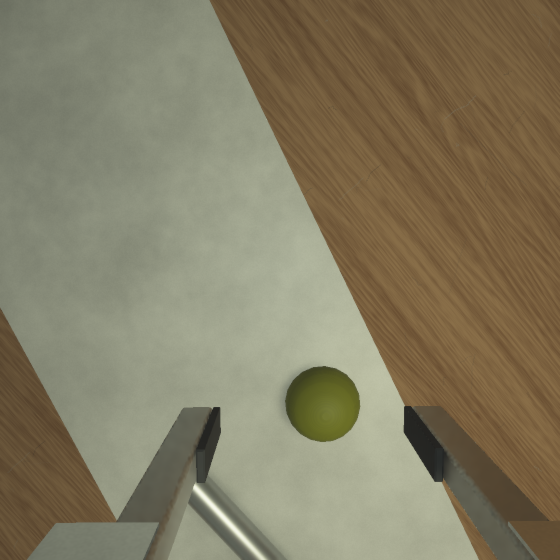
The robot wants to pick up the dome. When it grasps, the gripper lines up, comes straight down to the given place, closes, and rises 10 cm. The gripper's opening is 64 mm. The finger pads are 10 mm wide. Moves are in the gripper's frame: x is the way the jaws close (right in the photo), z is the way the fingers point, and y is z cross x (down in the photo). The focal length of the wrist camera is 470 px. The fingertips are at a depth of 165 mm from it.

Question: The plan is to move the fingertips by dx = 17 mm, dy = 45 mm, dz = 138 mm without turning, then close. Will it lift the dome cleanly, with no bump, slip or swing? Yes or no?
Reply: No

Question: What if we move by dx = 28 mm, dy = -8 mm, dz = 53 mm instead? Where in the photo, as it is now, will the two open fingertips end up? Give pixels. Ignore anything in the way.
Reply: (295, 358) and (433, 357)

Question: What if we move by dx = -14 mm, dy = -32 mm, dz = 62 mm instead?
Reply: (207, 305) and (342, 304)

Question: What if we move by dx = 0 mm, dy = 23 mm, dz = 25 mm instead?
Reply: (230, 450) and (387, 449)

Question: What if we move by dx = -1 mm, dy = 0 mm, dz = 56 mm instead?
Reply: (234, 374) and (370, 373)

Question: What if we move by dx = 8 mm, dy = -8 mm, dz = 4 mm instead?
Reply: (243, 393) and (423, 392)

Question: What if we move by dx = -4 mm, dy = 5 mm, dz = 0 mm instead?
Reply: (210, 433) and (392, 432)
